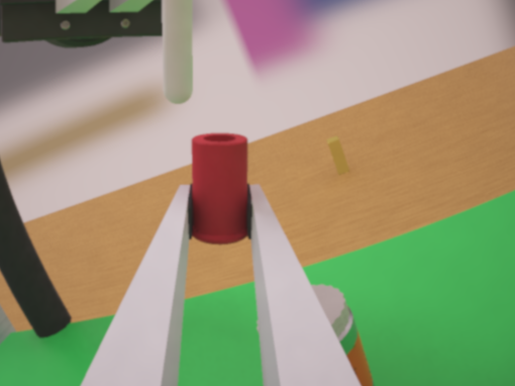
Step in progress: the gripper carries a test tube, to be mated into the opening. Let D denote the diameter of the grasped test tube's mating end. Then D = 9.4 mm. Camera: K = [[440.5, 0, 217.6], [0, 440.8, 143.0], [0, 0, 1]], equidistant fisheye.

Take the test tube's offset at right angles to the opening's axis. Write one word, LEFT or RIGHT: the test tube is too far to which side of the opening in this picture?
LEFT
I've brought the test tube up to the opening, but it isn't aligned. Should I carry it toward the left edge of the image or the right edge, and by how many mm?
The right edge, 13.1 mm
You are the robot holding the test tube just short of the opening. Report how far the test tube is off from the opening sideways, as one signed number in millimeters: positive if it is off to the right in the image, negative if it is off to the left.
-13.1 mm
